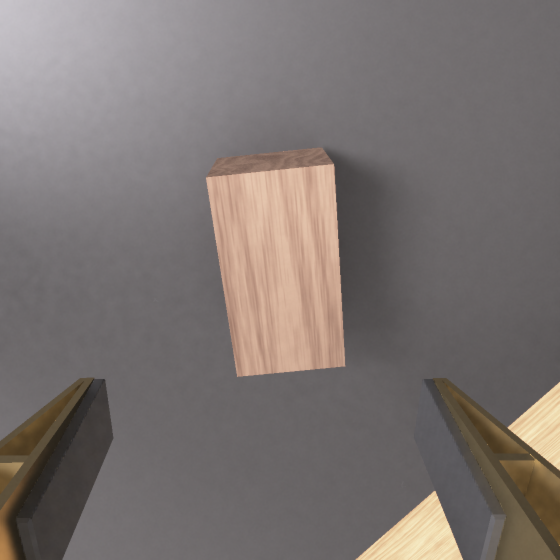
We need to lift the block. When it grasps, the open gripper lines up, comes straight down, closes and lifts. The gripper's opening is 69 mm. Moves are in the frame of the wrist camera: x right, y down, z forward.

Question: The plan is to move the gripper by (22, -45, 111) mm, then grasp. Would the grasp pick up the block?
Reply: No
